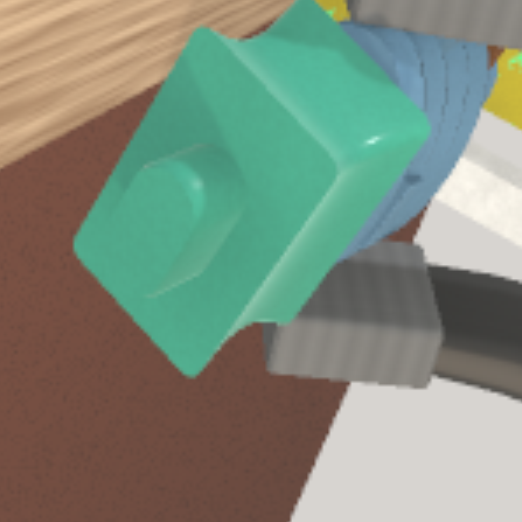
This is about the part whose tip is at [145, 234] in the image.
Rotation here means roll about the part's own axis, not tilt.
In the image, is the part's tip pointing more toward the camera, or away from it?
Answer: toward

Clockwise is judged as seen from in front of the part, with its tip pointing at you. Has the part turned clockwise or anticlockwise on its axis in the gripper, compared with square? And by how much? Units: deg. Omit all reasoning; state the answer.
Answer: 19° clockwise

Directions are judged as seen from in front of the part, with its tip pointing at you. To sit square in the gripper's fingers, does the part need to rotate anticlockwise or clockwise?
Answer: anticlockwise
